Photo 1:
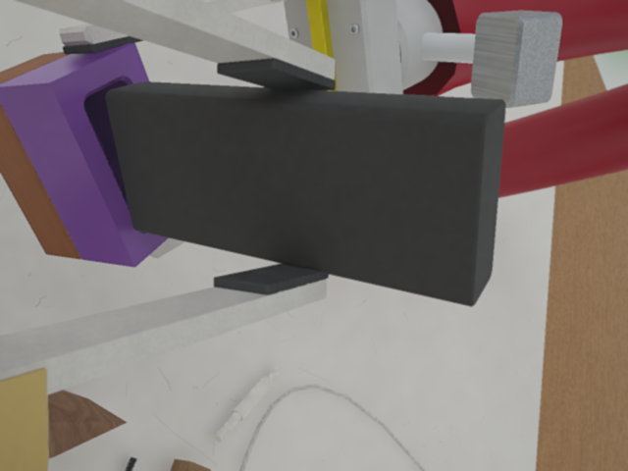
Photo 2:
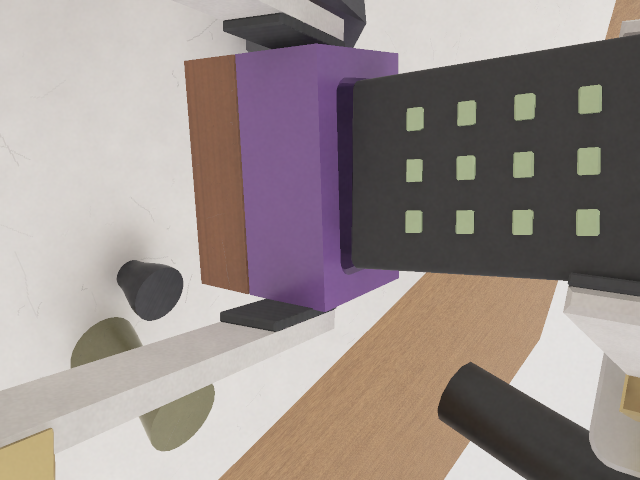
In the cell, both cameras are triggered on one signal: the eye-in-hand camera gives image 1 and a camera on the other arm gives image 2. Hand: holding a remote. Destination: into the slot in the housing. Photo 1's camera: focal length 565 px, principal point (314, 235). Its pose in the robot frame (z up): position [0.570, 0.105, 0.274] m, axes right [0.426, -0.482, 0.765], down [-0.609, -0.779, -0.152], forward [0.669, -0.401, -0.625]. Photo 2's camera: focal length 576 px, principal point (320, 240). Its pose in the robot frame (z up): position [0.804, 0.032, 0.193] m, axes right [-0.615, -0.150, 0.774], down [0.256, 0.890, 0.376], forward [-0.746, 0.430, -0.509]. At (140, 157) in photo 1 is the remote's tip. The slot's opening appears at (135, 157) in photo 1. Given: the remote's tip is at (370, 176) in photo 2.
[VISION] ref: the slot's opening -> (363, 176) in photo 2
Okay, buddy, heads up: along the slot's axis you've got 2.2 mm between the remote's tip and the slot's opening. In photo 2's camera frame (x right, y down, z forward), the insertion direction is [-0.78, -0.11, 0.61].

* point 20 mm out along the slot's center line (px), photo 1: (182, 158)
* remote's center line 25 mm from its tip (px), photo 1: (200, 166)
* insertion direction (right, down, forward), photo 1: [-0.87, -0.08, 0.48]
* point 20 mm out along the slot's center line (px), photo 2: (434, 180)
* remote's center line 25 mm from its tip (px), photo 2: (464, 172)
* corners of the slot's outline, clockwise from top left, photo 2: (339, 82), (382, 84), (383, 256), (343, 272)
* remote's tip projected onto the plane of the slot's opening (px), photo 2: (363, 176)
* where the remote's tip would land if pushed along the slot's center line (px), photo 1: (135, 157)
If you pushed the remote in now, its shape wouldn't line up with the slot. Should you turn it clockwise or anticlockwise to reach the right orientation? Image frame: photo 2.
Turn it anticlockwise.
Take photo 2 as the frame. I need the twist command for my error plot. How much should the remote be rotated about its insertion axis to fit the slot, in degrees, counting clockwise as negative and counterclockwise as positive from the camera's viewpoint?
9.9°
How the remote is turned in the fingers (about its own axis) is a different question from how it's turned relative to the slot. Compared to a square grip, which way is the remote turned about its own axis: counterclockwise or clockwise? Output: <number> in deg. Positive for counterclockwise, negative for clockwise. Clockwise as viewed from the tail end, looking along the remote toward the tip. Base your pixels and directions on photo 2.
19.7
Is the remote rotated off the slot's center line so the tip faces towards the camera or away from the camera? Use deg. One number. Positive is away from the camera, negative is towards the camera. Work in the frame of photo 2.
-2.2
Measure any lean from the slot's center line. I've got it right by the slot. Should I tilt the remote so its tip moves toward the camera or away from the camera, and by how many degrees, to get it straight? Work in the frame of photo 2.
Tip away from the camera, 2.2°
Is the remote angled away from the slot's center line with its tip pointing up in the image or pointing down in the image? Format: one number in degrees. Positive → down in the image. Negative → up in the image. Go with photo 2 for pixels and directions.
4.7
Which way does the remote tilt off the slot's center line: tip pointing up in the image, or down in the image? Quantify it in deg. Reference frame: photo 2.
4.7° down
